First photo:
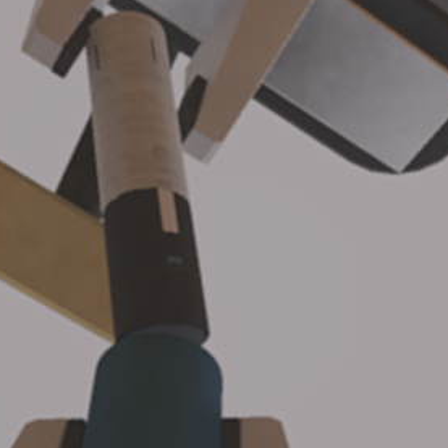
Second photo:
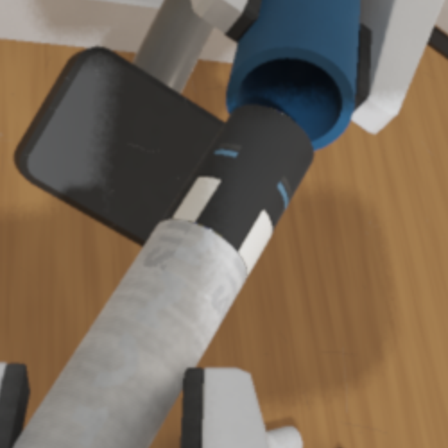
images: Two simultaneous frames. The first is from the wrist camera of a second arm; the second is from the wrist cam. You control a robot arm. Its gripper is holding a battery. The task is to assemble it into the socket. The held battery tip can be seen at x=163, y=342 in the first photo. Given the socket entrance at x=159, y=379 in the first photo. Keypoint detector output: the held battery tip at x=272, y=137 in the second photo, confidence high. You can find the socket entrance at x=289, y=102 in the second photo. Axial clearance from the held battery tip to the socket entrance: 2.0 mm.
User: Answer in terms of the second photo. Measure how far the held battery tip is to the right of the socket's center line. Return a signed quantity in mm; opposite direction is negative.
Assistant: -1.3
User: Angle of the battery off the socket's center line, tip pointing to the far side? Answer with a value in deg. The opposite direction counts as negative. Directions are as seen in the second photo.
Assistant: -16
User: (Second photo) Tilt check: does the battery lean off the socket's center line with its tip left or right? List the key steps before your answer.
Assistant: Tip at x=272, y=137
30 mm back along its center line: x=136, y=358
If it were straight, that would be at x=239, y=342
The difference has a component of 103.4 px left
At about 10.94 px/mm, that's 103.4 / 10.94 = 9.5 mm
Its rear end leans asin(9.5 / 30) = 18° that way, so its tip points right
Answer: right
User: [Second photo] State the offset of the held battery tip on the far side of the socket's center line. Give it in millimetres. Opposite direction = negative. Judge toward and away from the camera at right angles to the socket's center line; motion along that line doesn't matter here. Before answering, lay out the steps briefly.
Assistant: Tip at x=272, y=137, socket at x=289, y=102
Gap along the axis ≈ 2.0 mm
Pushed straight in, it lands at x=273, y=126
Its miss has a component of 25.6 px to the far side
Scale that way ≈ 7.4 px/mm
Offset = 25.6 / 7.4 = 3.5 mm
Answer: +3.5
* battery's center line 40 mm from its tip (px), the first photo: x=127, y=62
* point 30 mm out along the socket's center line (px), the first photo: x=173, y=218
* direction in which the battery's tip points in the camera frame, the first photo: [0.15, 0.89, -0.43]
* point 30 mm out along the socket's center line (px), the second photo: x=260, y=300
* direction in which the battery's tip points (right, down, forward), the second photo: [0.46, -0.74, 0.49]
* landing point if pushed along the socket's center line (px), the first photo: x=162, y=355
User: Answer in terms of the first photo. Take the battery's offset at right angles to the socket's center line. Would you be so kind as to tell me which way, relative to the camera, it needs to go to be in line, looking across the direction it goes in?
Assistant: Away from the camera
